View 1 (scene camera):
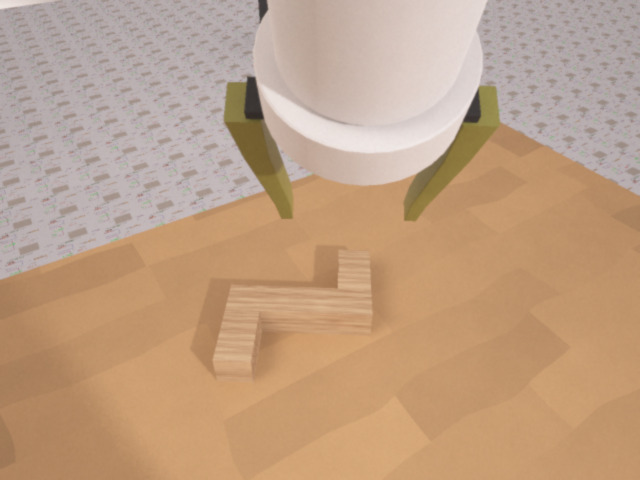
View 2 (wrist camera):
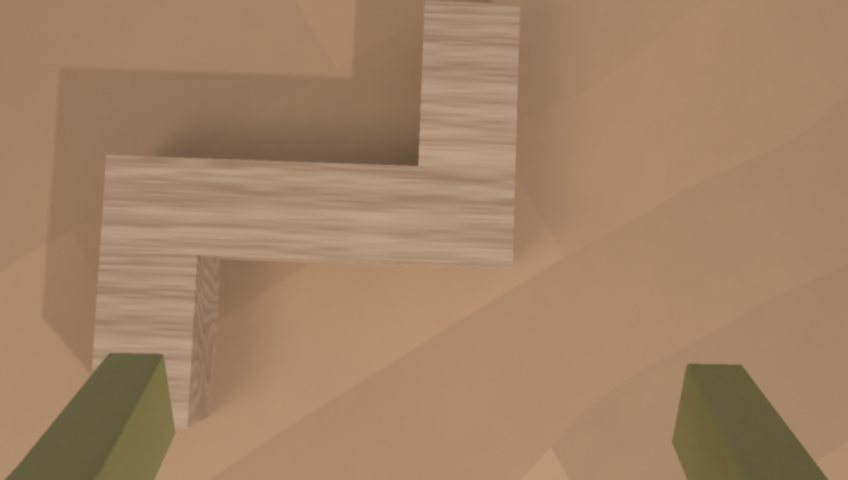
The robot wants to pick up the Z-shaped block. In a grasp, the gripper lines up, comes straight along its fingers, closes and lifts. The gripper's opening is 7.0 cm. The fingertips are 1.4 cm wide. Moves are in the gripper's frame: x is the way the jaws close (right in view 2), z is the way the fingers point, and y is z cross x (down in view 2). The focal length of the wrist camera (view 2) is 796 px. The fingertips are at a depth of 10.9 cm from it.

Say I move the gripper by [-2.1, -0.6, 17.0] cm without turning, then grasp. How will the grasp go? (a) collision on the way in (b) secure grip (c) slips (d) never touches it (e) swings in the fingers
a

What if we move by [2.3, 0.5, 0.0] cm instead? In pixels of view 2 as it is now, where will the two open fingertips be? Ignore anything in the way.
[340, 425] and [841, 434]

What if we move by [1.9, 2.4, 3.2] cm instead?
[339, 394] and [713, 401]

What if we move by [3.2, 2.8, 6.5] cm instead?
[413, 323] and [722, 329]

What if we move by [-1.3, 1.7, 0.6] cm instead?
[110, 459] and [565, 468]

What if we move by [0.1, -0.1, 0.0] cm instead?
[177, 390] and [687, 400]

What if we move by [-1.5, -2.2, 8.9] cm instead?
[208, 74] and [518, 79]
